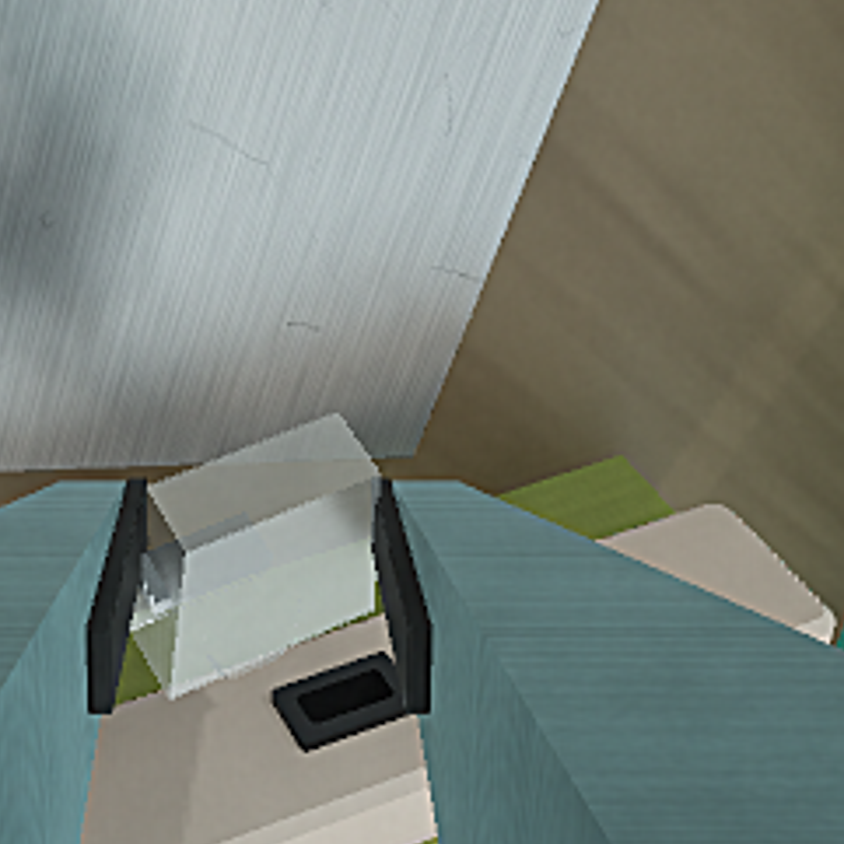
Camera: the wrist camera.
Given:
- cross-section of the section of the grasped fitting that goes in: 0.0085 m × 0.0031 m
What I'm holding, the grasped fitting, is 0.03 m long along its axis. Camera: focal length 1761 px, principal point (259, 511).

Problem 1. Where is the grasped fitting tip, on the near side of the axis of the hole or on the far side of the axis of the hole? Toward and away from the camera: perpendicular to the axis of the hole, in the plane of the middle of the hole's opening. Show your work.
Tip at (247, 662), hole at (345, 696)
Gap along the axis ≈ 10.2 mm
Pushed straight in, it lands at (248, 730)
Its miss has a component of 36.5 px to the near side
Scale that way ≈ 7.39 px/mm
Offset = 36.5 / 7.39 = 4.9 mm
=> Near side
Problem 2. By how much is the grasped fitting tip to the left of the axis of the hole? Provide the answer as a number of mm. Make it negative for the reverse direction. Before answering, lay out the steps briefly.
Tip at (247, 662), hole at (345, 696)
Gap along the axis ≈ 10.2 mm
Pushed straight in, it lands at (248, 730)
Its miss has a component of 96.3 px left
Scale that way ≈ 9.72 px/mm
Offset = 96.3 / 9.72 = 9.9 mm
=> 9.9
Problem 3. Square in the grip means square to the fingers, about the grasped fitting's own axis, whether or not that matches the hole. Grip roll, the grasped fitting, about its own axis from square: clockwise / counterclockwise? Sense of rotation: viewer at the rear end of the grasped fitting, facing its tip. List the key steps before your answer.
Across its tip, its midline runs from (224, 672) to (271, 652)
Square in the fingers, that would run from (221, 661) to (274, 663)
So it's rolled about 28° counterclockwise
=> Counterclockwise
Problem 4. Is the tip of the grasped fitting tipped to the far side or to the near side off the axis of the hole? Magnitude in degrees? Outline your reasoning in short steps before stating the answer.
Tip at (247, 662)
30 mm back along its center line: (263, 482)
If it were straight, that would be at (246, 426)
The difference has a component of 48.4 px to the near side
At about 7.65 px/mm, that's 48.4 / 7.65 = 6.3 mm
Its rear end leans asin(6.3 / 30) = 12° that way, so its tip points to the far side
=> Far side, 12 degrees
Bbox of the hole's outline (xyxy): [294, 667, 396, 725]
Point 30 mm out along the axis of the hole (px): (356, 479)
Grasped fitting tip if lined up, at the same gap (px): (348, 628)
